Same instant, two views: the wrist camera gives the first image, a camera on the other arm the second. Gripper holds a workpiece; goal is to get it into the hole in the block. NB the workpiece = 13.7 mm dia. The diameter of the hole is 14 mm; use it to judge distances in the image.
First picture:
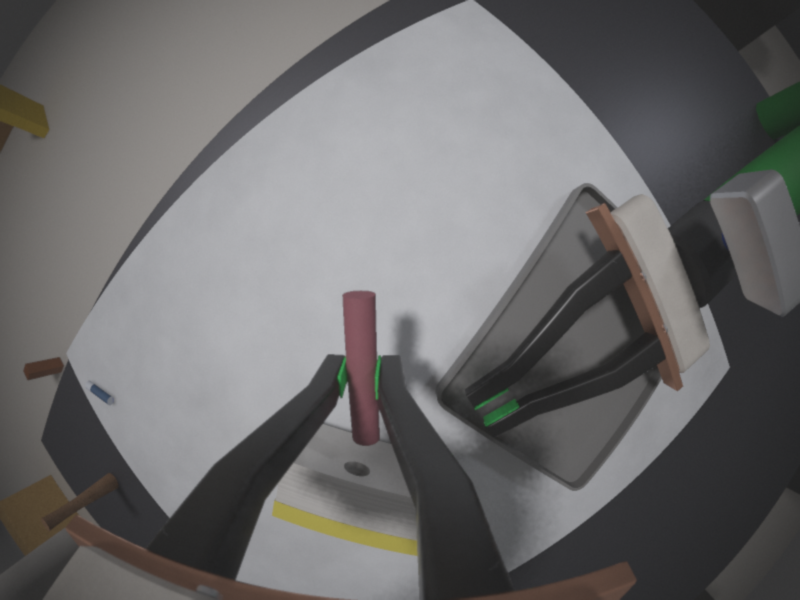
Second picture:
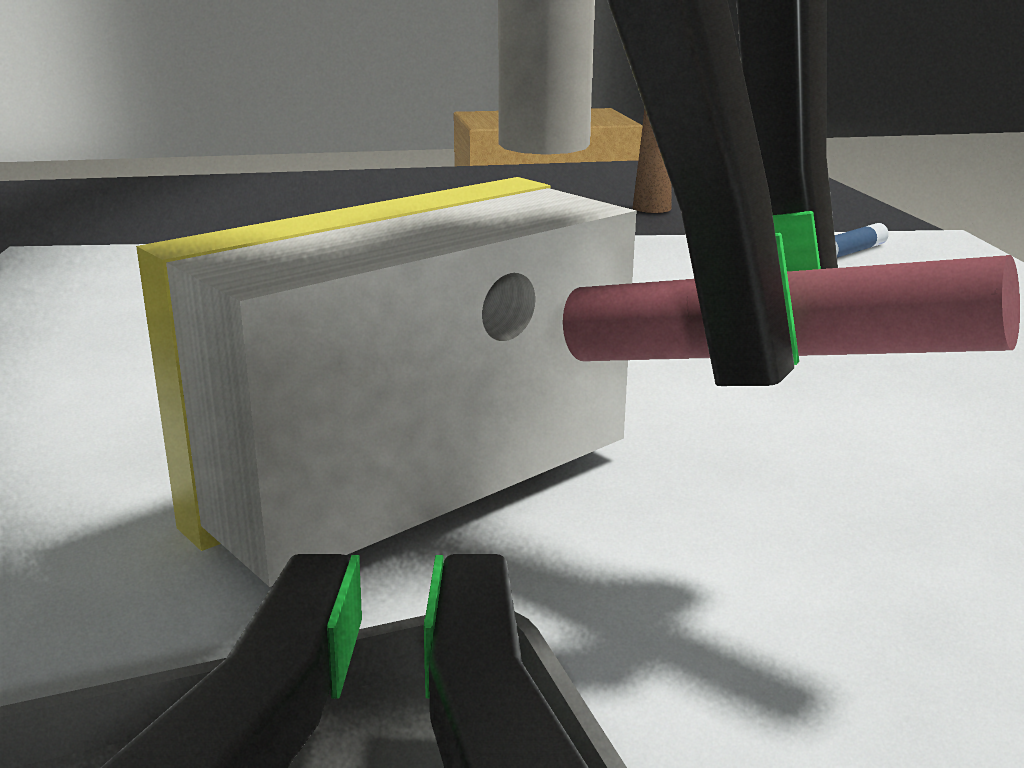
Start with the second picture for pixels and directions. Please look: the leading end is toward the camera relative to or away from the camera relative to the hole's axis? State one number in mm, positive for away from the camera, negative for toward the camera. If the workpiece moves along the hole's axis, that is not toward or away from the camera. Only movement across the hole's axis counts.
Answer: -1.0
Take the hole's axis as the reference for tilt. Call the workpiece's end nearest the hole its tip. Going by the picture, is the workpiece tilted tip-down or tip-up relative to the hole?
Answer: tip-down
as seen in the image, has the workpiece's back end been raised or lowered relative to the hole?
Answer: it's been raised.
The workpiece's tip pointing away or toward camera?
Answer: toward
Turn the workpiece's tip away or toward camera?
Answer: away
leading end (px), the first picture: [366, 437]
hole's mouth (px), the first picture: [357, 468]
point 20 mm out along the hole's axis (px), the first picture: [366, 436]
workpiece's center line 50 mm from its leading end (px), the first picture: [360, 344]
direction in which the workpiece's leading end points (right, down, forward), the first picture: [0.00, 0.96, 0.27]
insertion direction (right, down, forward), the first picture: [-0.28, 0.96, 0.03]
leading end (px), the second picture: [582, 324]
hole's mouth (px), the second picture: [509, 307]
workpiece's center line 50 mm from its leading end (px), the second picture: [856, 310]
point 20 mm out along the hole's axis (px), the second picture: [579, 334]
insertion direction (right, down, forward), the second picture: [-0.66, -0.30, 0.69]
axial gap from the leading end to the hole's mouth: 20.6 mm
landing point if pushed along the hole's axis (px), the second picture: [509, 296]
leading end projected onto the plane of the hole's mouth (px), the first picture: [356, 470]
